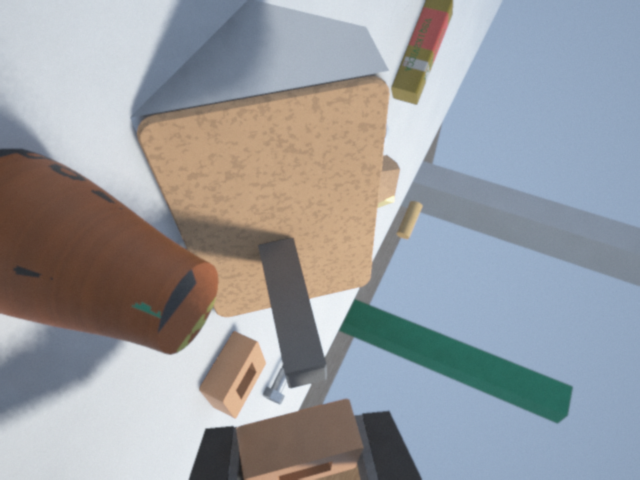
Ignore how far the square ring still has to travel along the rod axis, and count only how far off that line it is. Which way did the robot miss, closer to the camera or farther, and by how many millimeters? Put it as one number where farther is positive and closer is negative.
+1.4 mm

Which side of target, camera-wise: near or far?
Far.

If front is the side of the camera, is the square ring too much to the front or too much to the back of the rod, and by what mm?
Too much to the back, 1.4 mm.

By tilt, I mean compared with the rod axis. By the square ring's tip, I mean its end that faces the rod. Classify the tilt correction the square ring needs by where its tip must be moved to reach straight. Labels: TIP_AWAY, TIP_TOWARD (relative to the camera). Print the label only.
TIP_AWAY

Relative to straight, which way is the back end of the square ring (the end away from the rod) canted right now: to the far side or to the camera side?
Far side

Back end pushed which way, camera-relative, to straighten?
Toward the camera.

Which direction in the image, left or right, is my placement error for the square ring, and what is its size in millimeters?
Left, 4.9 mm
